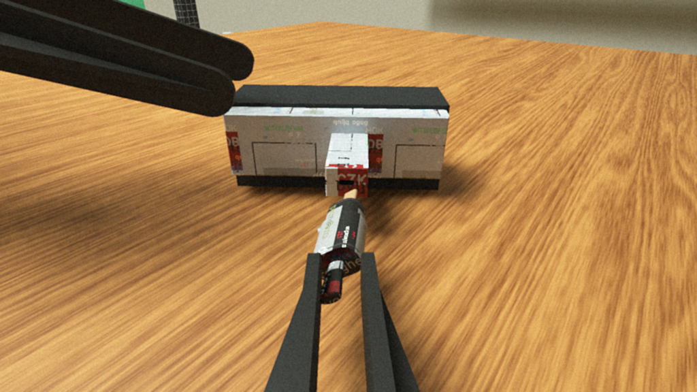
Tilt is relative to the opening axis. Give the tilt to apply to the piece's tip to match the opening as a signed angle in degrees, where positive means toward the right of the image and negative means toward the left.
-4°
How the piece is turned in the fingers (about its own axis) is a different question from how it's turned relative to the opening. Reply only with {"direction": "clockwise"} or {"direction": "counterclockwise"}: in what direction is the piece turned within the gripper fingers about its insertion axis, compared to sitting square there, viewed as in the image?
{"direction": "counterclockwise"}
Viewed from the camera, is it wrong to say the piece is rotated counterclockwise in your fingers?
No
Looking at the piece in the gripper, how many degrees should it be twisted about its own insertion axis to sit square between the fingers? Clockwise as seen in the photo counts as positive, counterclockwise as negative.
32°
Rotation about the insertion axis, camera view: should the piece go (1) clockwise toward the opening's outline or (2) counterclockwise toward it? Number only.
1
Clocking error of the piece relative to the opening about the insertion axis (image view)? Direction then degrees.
CCW 32 deg
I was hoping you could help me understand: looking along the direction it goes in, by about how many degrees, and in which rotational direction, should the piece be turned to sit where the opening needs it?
32° clockwise
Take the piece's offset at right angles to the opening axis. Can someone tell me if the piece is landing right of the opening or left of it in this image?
It's landing right of it.
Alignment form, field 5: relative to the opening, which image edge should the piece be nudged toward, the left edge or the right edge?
Left edge
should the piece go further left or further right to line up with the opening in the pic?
further left
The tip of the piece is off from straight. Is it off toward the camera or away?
toward
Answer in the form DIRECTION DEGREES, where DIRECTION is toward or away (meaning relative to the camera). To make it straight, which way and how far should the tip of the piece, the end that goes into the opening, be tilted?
away 2
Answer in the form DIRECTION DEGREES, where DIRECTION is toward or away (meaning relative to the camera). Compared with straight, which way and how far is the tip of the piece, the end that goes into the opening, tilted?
toward 2
